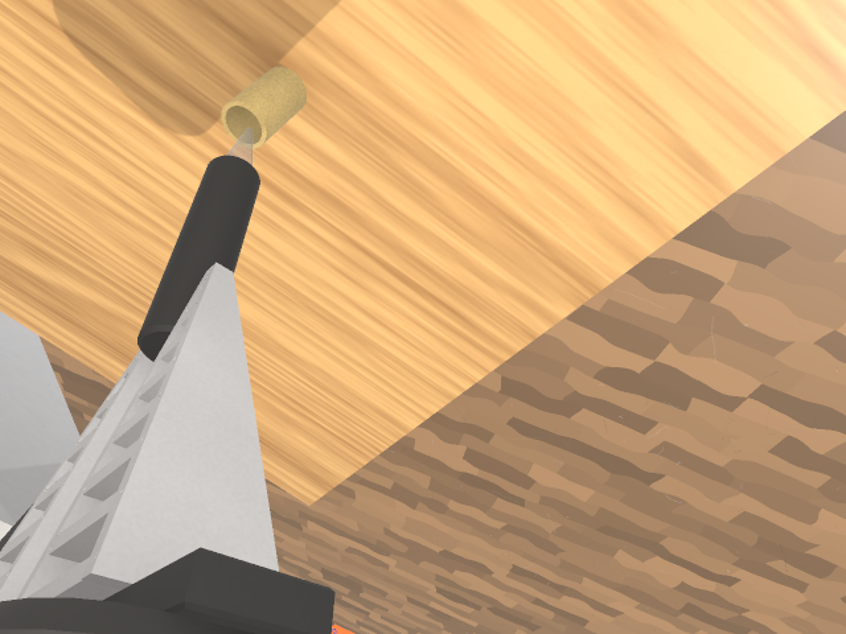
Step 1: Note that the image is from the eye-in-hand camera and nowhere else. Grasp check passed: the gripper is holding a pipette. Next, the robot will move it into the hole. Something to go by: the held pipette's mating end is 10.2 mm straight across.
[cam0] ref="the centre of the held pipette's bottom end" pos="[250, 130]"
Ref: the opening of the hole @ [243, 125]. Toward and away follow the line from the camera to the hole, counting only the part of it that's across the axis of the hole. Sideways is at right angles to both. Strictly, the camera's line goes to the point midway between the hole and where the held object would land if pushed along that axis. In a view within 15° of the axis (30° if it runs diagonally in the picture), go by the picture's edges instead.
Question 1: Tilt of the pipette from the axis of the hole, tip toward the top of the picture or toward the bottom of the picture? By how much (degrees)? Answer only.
15° up
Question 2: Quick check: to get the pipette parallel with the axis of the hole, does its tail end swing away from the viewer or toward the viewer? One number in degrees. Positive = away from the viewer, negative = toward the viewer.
13
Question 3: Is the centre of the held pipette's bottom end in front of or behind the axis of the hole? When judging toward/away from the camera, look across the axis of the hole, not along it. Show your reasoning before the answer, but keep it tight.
Tip at [250, 130], hole at [243, 125]
Gap along the axis ≈ 1.4 mm
Pushed straight in, it lands at [252, 128]
Its miss has a component of 4.8 px toward the viewer
Scale that way ≈ 2.24 px/mm
Offset = 4.8 / 2.24 = 2.1 mm
Final answer: in front
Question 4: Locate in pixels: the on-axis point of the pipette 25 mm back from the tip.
[233, 176]
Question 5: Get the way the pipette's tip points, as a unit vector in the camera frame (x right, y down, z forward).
[0.00, -0.74, 0.67]
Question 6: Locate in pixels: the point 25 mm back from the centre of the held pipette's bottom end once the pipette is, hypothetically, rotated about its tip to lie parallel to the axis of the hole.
[204, 169]
